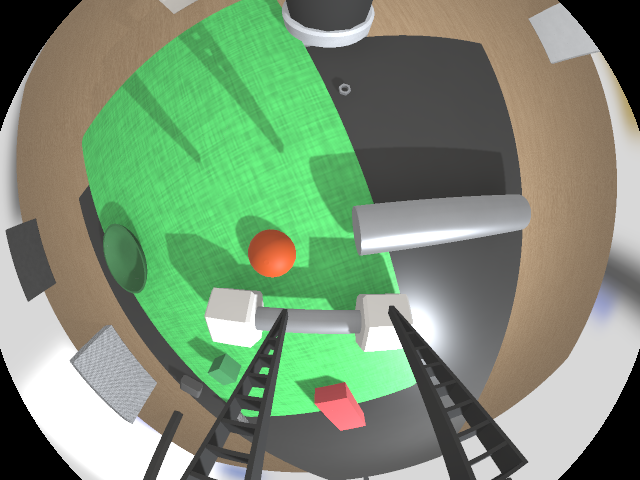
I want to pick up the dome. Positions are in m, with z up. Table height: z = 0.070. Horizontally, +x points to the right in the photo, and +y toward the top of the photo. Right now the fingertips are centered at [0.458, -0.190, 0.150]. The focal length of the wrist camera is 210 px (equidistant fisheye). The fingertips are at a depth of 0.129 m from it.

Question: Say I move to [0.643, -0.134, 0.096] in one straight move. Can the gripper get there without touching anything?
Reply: No
